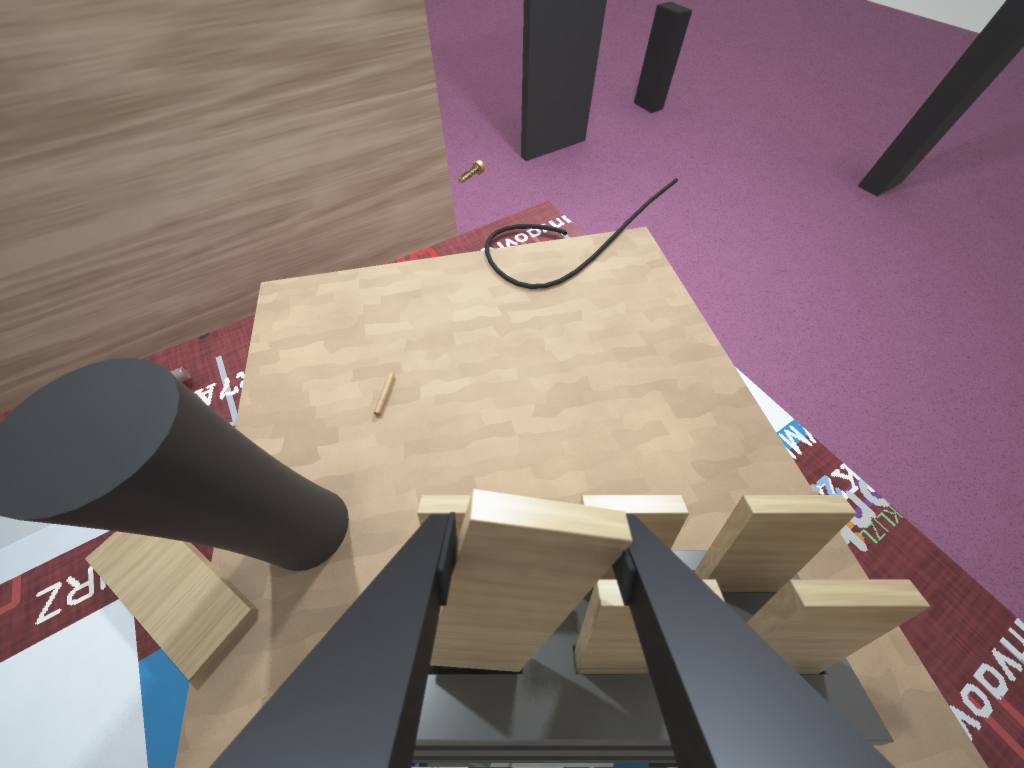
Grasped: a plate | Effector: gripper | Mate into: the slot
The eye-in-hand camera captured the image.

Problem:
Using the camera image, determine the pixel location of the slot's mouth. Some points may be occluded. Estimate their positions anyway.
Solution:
[474, 659]

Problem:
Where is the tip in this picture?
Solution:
[473, 656]

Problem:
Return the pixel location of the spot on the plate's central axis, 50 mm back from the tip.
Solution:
[509, 591]

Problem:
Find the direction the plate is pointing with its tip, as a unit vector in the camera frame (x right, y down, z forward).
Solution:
[-0.24, 0.75, 0.62]

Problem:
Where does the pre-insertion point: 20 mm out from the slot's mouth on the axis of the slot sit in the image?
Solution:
[469, 637]

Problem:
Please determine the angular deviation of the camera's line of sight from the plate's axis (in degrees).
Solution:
17 deg

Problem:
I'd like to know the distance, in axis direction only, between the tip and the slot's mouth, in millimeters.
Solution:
4.8 mm

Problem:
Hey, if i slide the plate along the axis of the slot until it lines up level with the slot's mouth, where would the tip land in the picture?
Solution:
[474, 661]

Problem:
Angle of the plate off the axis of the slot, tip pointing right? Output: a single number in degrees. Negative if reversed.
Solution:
-13

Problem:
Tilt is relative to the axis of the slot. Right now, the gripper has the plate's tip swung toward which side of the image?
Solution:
Left

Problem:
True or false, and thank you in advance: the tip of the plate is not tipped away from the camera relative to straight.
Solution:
False

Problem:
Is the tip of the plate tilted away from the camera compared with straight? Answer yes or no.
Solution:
yes

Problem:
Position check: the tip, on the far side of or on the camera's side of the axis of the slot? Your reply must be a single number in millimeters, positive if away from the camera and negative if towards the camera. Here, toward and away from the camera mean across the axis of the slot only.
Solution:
-0.5
